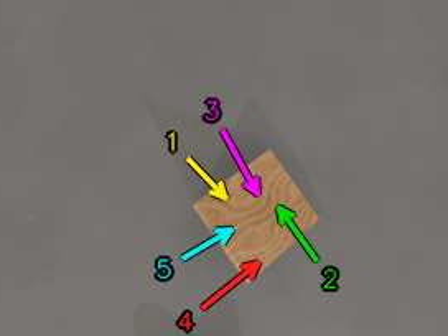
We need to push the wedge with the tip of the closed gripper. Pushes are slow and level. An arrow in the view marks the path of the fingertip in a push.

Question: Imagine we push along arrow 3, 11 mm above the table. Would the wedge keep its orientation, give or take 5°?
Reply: No

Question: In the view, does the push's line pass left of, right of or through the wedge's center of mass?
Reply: Right of it

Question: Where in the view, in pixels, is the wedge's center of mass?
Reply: (247, 219)

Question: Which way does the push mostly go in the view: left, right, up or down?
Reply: down

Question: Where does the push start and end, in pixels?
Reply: From (223, 131) to (257, 192)
